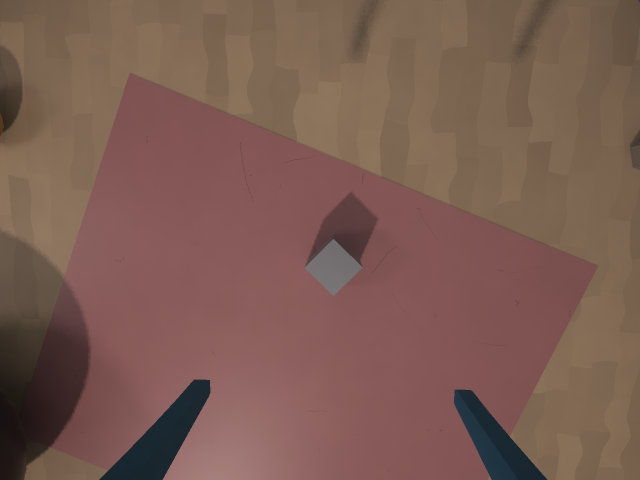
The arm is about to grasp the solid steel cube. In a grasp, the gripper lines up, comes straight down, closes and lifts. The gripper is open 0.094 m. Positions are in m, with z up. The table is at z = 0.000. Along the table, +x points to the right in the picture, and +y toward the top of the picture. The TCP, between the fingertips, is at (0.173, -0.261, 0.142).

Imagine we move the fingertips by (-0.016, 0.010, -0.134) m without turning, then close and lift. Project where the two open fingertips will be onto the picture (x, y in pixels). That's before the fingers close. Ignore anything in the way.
(247, 281) and (376, 285)

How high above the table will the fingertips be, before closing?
0.008 m

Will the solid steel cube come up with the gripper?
No
